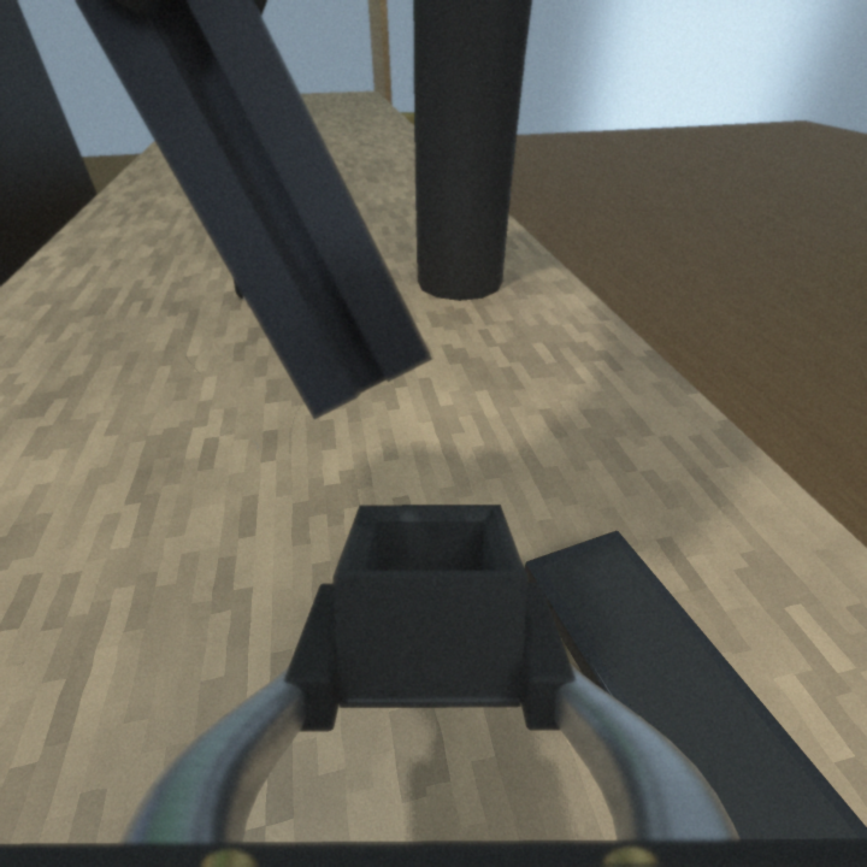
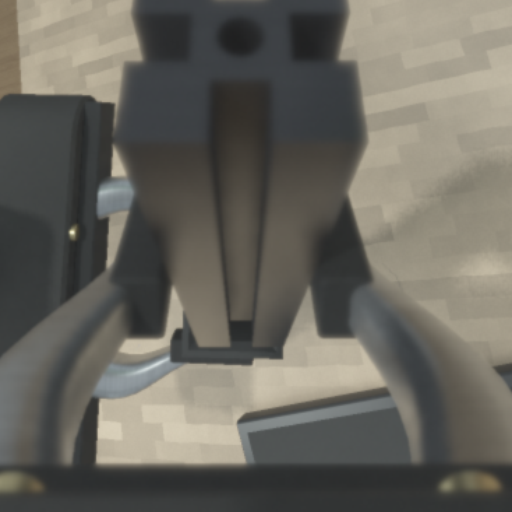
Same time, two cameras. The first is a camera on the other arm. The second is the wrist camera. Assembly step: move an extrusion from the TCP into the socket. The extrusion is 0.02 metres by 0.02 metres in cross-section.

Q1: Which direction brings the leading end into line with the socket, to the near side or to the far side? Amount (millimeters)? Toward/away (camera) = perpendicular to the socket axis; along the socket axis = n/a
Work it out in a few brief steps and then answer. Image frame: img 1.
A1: Img 1: leading end at [378, 382], socket at [430, 535]
Img 2: leading end at [241, 300], socket at [233, 303]
Let g be the gap along the axis, d the offset away from img 1's camera, and s the offset to the right in img 1
s ≈ -8.7 mm
In img 1 it looks 25.4 mm out along the axis: 0.91 g + 0.42 d + 0.02 s = 25.4
In img 2 it looks 1.9 mm across the axis (right is positive): 0.99 d + 0.12 s = 1.9
Solving: g = 26.7 mm, d = 3.0 mm
Answer: 3.0 mm to the near side
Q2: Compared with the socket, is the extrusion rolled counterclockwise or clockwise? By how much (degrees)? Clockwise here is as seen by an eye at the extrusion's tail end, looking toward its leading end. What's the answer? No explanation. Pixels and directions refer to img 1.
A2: 1° counterclockwise
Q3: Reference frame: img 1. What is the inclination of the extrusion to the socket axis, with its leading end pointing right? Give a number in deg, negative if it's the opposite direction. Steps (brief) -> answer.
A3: Leading end at [378, 382]
50 mm back along its center line: [219, 83]
If it were straight, that would be at [369, 41]
The difference has a component of 155.0 px left
At about 6.87 px/mm, that's 155.0 / 6.87 = 22.6 mm
Its tail end leans asin(22.6 / 50) = 27° that way, so its leading end points right
Answer: 27
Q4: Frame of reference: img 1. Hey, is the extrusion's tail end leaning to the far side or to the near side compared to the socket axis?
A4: Far side
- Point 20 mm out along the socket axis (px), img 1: [430, 424]
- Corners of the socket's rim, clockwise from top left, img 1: [376, 512], [484, 511], [498, 564], [361, 564]
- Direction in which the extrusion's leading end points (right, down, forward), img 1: [0.45, 0.87, 0.21]
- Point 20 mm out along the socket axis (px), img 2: [231, 328]
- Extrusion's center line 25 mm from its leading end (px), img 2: [241, 276]
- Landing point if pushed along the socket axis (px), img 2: [242, 271]
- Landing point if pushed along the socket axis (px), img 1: [381, 529]
